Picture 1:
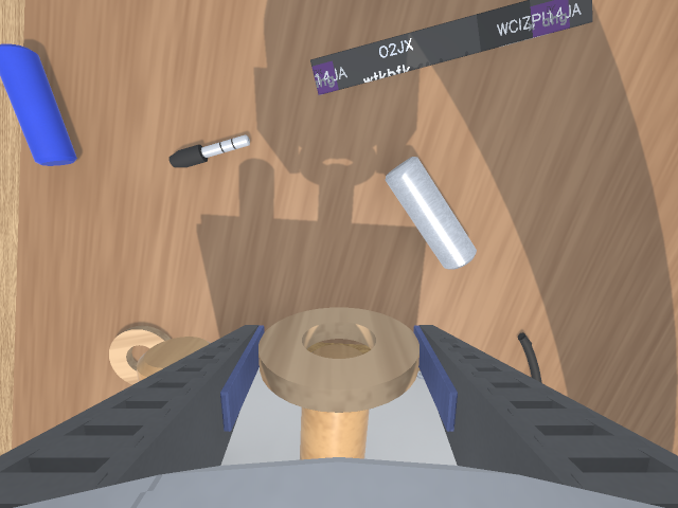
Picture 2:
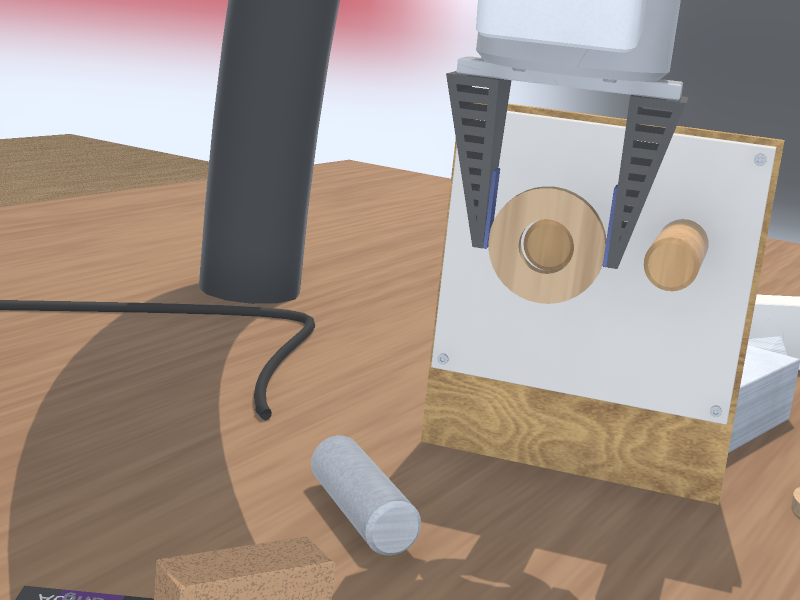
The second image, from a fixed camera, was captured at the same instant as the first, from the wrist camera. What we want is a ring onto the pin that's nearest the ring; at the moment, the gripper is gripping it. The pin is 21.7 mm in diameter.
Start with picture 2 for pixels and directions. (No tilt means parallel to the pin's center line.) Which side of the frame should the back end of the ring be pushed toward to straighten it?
Left
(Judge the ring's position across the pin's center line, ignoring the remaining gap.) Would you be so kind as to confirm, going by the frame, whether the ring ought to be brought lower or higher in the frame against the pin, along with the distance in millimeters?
Lower, 1.0 mm
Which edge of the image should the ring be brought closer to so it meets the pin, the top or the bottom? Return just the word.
bottom
